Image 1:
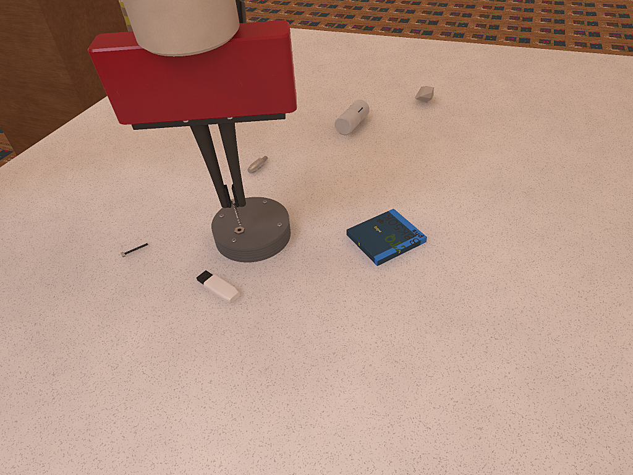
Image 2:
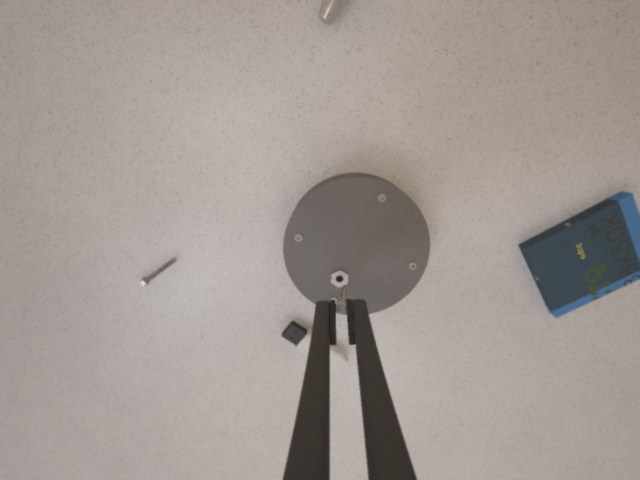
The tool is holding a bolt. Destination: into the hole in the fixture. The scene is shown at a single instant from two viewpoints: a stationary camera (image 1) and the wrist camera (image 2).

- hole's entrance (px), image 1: (239, 229)
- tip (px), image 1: (240, 224)
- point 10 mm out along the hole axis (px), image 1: (237, 222)
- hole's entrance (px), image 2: (339, 278)
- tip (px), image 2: (344, 287)
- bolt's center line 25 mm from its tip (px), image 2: (341, 305)
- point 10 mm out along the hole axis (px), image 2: (340, 287)
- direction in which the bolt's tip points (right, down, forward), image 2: [0.13, -0.18, 0.97]
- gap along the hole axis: 8.3 mm
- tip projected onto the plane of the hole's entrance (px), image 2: (344, 280)
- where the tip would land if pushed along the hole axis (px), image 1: (241, 230)
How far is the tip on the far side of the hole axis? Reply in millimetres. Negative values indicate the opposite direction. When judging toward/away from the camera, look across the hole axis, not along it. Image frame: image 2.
+1.3
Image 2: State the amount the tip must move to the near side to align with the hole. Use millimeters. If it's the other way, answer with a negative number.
+1.3
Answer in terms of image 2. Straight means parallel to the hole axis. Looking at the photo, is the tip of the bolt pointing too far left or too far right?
It's pointing too far right.
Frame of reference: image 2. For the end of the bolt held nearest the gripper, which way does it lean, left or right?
left
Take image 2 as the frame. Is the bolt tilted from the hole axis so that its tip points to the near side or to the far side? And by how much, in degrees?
far side, 9°
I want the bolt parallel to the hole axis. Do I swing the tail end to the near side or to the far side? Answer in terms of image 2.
far side
